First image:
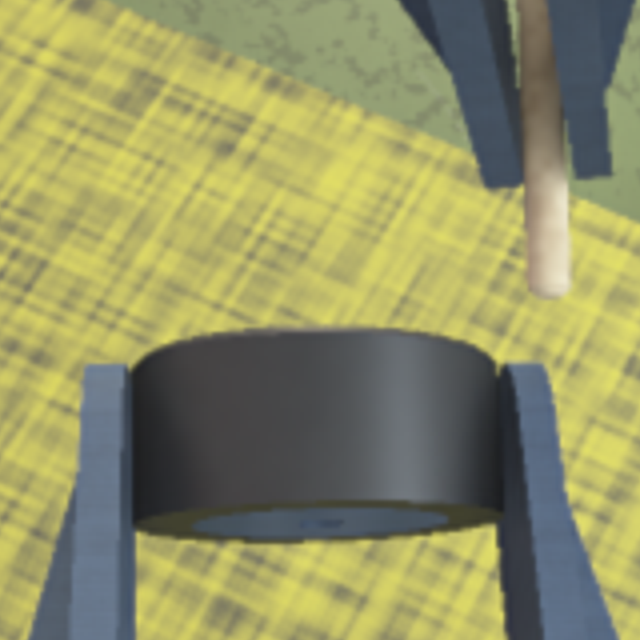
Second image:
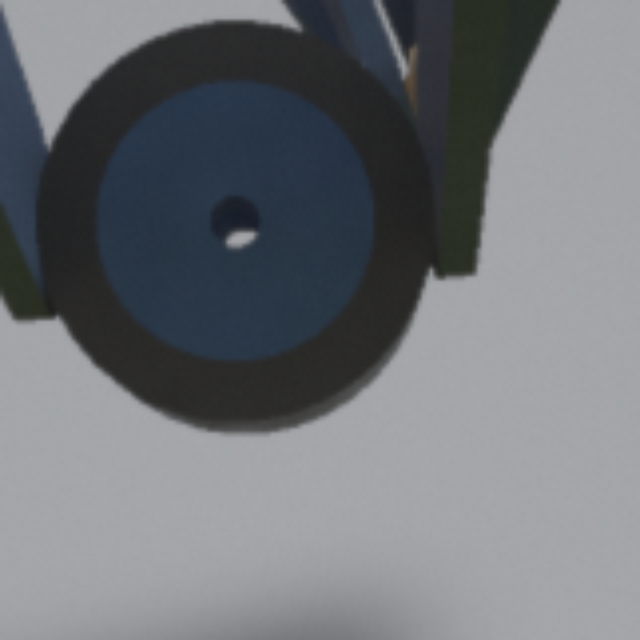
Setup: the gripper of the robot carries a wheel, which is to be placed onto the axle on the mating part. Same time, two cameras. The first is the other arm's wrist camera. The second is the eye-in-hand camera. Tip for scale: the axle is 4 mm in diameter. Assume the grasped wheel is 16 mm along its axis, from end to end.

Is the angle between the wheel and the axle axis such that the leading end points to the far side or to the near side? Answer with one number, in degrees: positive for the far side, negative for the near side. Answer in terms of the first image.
2

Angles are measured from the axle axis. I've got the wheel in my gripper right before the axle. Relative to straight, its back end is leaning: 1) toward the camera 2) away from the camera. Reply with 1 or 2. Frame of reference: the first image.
1

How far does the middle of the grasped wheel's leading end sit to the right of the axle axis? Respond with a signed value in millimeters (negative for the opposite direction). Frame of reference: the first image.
-22.3

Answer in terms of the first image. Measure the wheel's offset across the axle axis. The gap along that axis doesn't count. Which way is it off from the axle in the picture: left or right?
Left

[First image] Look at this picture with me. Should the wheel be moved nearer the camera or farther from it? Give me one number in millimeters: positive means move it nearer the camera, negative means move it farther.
+15.8 mm

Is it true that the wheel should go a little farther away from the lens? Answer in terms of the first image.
No
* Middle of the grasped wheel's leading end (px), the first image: (317,364)
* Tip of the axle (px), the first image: (549,296)
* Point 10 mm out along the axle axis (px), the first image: (553,403)
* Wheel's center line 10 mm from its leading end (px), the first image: (320,463)
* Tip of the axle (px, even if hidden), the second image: (429,56)
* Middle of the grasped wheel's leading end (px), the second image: (245,253)
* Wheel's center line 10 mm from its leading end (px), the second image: (239,234)
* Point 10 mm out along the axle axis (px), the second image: (436,28)
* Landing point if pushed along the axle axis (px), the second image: (246,258)
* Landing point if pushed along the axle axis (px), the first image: (317,333)
